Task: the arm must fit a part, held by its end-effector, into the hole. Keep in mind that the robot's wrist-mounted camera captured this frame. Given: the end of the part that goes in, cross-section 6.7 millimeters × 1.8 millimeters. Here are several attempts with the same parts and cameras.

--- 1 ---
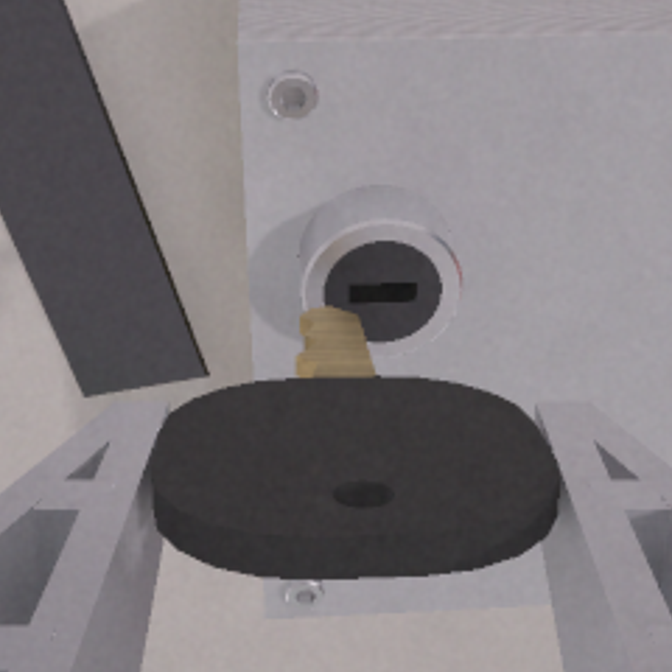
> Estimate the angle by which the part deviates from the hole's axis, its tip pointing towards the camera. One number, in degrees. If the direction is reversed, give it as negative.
-15
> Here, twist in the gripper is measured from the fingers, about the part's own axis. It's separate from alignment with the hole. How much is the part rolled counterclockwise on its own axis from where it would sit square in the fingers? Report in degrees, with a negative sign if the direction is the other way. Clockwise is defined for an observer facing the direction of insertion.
0
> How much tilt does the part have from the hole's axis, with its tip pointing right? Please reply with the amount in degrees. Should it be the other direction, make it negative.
-3
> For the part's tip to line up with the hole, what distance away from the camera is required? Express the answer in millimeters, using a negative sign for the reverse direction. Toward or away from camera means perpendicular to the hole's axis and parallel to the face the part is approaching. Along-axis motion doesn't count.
1.8
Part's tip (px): (322, 316)

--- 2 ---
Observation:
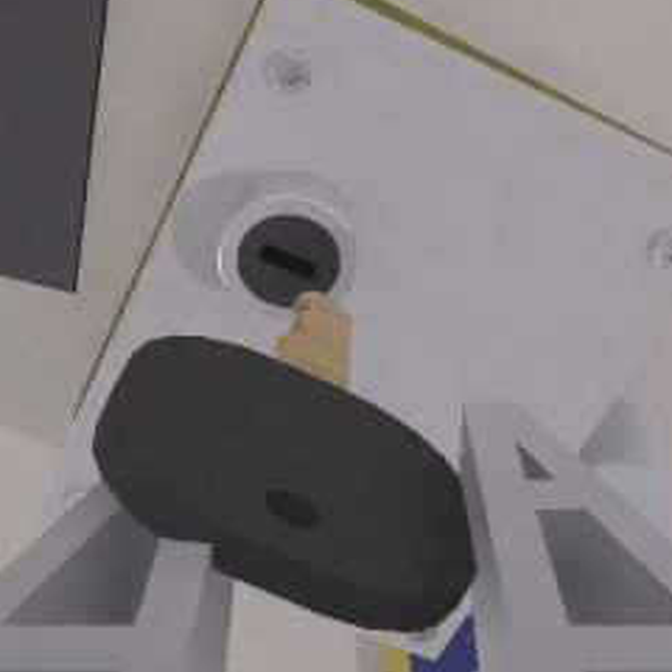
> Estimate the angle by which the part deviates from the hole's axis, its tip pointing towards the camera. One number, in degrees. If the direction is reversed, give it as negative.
-9
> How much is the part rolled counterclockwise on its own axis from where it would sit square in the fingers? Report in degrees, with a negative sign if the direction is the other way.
-25
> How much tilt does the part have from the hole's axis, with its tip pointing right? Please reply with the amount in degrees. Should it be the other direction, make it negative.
2
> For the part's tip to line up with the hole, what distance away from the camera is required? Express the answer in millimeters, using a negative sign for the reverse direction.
7.0
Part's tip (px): (319, 302)

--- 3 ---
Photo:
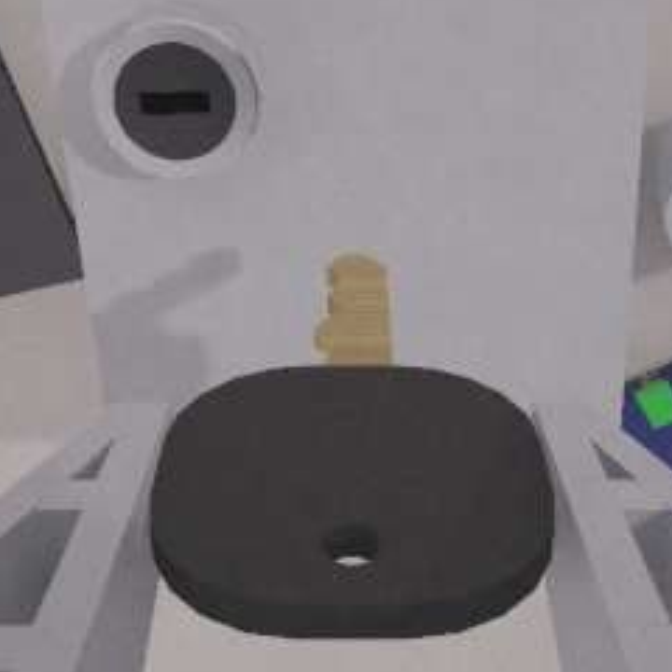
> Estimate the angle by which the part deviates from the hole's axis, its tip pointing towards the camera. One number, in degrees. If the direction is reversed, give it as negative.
0
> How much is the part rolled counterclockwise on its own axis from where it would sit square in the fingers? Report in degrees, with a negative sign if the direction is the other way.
0
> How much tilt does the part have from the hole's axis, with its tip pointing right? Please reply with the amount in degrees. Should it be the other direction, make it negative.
0
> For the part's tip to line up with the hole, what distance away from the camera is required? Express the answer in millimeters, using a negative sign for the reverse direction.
-9.0
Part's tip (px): (352, 262)

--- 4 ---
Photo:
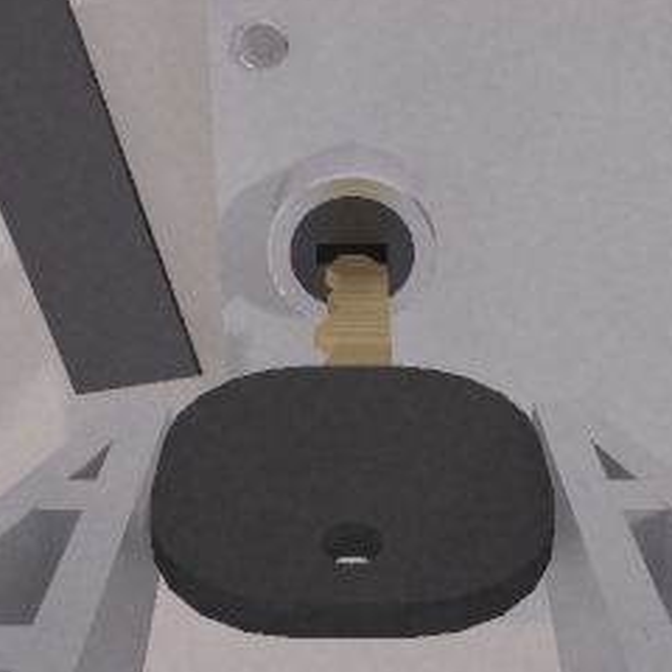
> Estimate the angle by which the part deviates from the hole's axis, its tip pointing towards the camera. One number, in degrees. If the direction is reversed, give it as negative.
0
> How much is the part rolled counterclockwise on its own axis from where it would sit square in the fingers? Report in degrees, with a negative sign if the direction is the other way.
0
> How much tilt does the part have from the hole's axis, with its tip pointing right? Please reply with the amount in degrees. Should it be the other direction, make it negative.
0
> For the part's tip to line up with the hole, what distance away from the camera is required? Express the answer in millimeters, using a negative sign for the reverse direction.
0.0
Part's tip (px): (352, 262)

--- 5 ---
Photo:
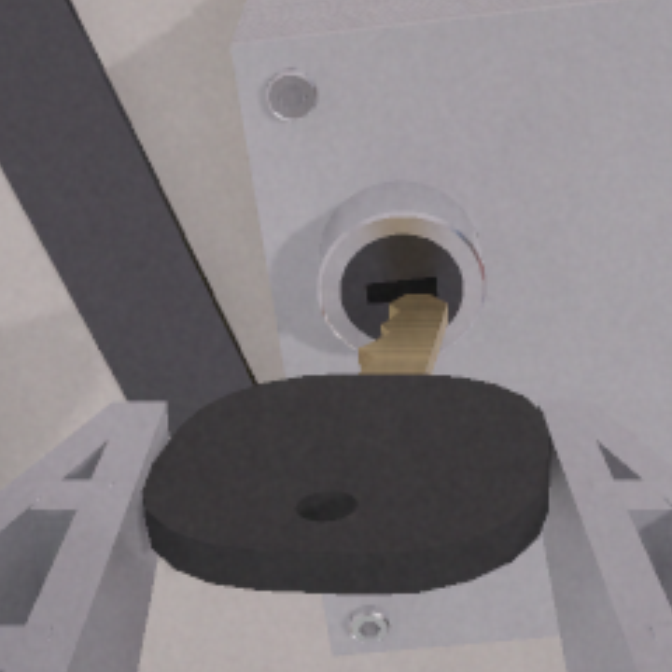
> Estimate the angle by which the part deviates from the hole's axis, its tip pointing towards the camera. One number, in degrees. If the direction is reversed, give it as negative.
-10
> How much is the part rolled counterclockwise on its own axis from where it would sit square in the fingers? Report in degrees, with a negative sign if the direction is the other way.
4
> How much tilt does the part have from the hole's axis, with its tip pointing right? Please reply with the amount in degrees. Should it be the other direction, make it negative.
10
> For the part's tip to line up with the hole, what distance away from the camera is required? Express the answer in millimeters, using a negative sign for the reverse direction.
-0.3
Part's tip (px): (418, 302)

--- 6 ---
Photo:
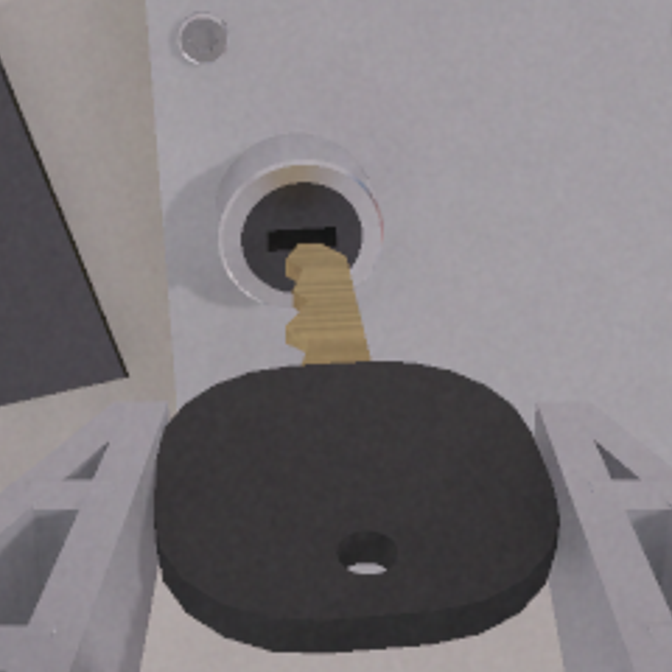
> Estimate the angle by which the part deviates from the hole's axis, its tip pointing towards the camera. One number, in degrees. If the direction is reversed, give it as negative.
3
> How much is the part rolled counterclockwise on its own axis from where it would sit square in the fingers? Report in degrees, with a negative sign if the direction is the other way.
-1
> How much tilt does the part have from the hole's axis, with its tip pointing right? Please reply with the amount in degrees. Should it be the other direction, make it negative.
2
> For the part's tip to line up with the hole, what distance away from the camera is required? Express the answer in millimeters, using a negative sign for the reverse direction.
1.4
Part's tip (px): (309, 251)

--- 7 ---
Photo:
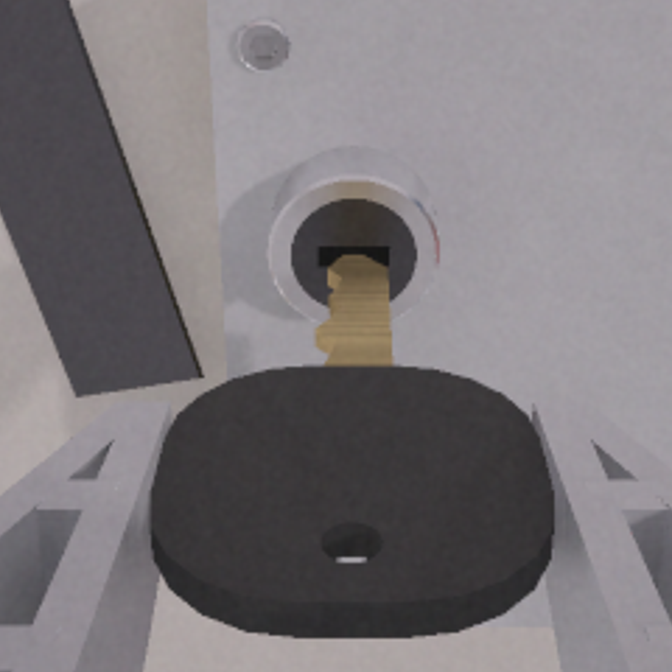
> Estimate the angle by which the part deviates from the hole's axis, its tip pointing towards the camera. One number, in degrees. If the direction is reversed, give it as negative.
0
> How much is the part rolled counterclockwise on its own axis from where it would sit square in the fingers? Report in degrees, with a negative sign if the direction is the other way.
0
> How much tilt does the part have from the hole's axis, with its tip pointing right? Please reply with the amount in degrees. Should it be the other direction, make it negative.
0
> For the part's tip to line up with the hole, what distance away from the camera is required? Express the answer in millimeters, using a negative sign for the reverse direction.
-0.1
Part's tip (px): (353, 263)

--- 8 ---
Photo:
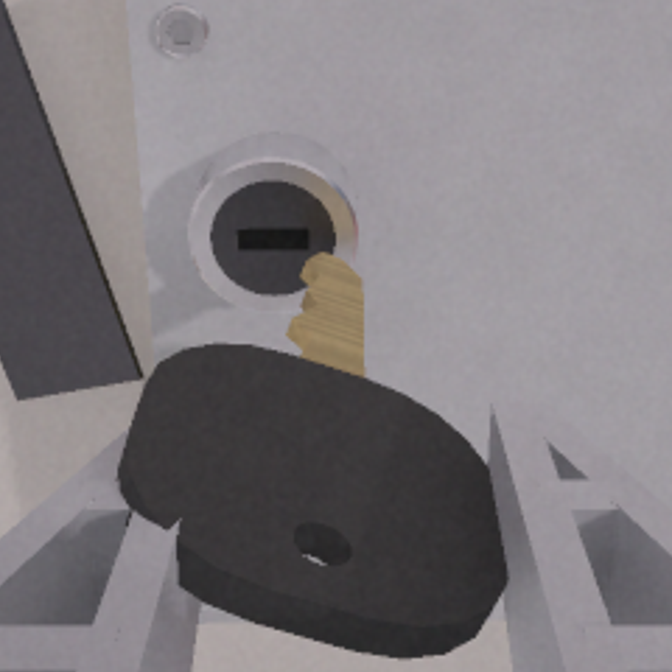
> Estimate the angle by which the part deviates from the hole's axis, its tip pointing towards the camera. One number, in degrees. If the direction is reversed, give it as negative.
2
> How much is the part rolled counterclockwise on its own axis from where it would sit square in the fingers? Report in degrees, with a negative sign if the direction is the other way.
-21
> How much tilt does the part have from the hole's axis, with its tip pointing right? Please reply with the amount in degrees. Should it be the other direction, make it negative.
1
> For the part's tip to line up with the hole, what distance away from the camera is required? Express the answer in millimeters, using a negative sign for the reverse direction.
-0.9
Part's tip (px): (328, 262)
